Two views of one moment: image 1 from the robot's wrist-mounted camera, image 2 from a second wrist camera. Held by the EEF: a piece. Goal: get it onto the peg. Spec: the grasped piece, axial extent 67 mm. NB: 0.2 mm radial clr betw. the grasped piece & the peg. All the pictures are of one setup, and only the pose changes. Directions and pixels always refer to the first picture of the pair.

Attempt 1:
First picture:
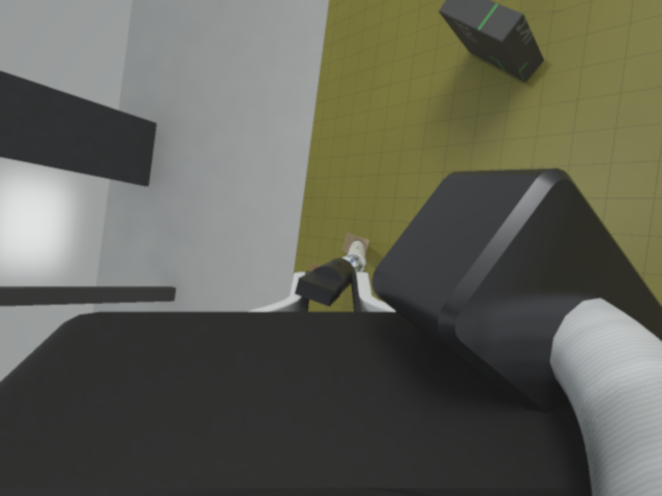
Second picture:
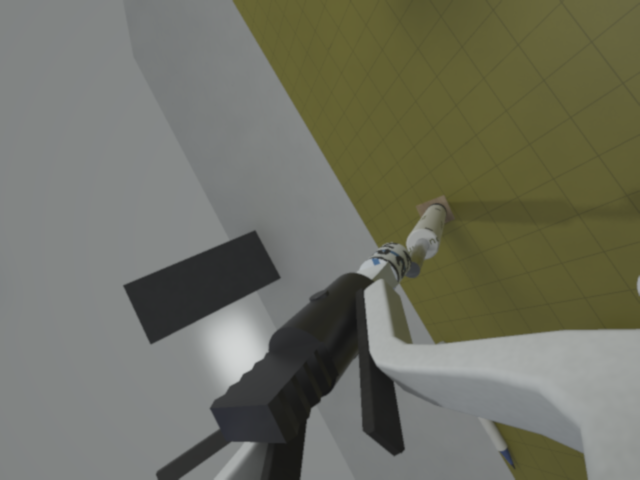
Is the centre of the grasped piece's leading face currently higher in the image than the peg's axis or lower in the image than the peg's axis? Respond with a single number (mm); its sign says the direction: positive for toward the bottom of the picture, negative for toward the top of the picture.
-6.1

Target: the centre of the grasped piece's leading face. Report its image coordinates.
(352, 264)

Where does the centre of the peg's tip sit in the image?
(354, 274)

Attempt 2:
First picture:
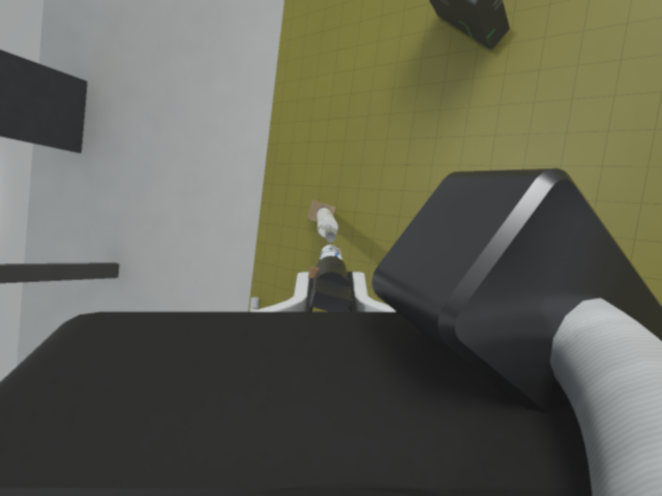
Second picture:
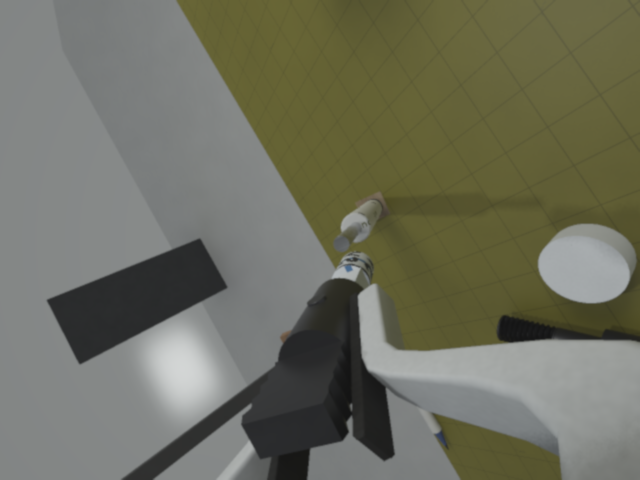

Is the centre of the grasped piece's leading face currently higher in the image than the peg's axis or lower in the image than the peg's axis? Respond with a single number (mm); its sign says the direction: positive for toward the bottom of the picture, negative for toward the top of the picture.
8.7

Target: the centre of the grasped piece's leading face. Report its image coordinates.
(331, 254)

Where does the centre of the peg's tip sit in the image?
(330, 237)

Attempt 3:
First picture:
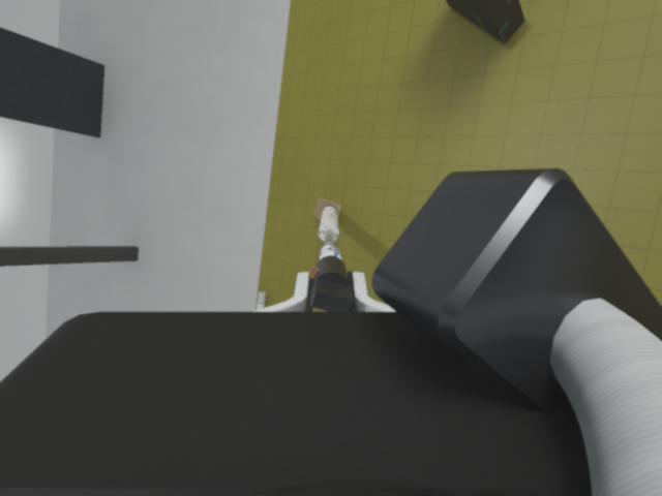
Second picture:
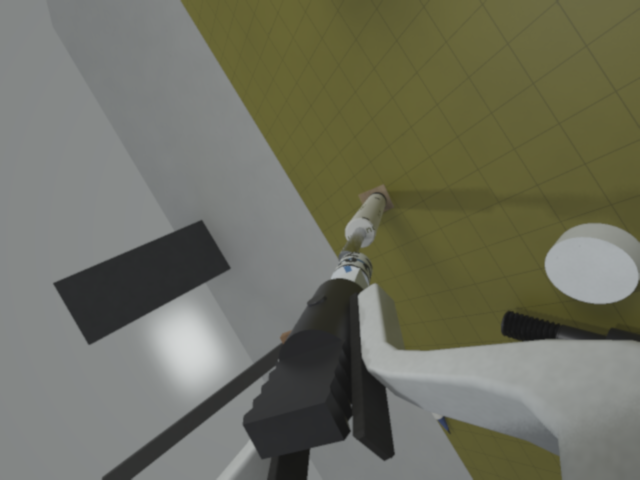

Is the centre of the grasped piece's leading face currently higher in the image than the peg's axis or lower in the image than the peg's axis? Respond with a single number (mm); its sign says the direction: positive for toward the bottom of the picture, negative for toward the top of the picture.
4.0

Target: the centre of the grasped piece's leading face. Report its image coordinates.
(330, 254)

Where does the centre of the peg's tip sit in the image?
(328, 246)

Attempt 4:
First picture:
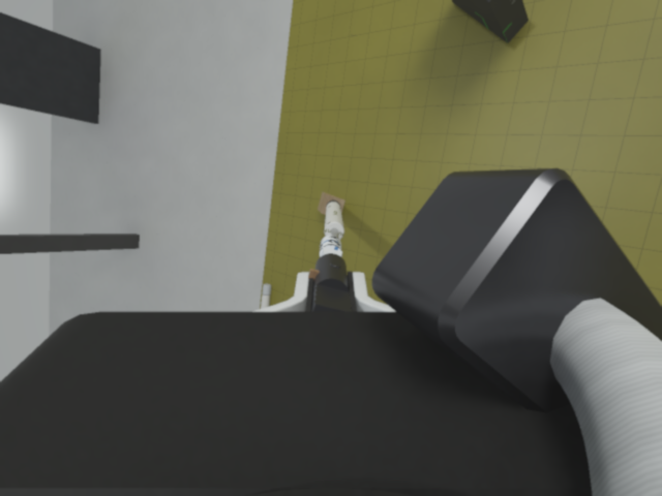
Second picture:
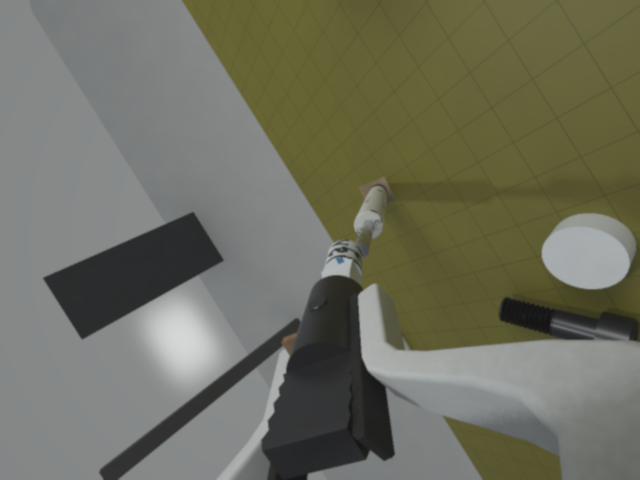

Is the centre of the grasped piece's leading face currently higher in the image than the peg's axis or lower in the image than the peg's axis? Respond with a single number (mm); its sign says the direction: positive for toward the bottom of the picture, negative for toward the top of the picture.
-3.6

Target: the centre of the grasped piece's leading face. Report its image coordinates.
(330, 244)

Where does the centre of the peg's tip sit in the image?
(335, 246)
